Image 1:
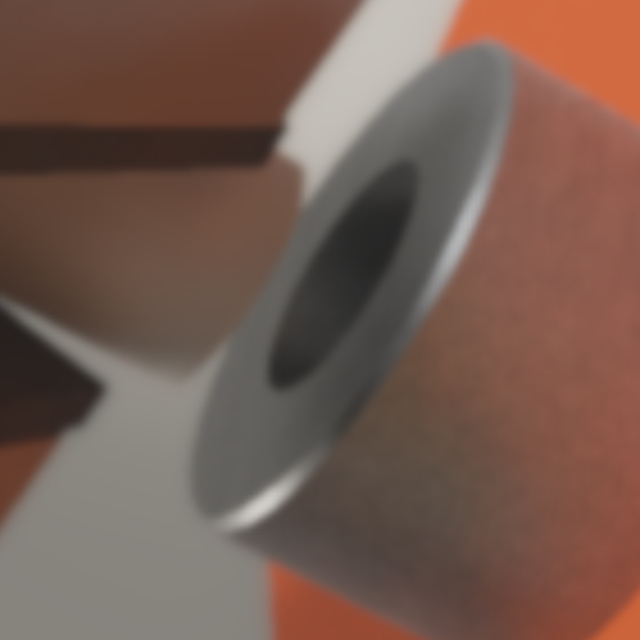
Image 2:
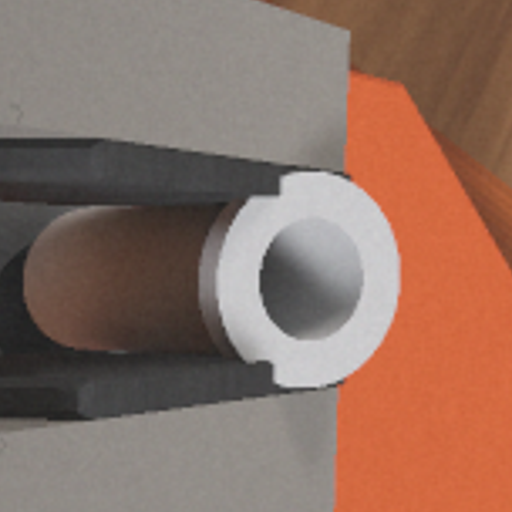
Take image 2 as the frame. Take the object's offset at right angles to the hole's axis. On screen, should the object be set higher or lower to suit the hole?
lower
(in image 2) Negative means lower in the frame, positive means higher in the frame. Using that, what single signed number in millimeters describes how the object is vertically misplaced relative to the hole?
+2.1 mm
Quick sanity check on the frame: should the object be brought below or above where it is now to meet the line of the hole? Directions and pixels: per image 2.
Below
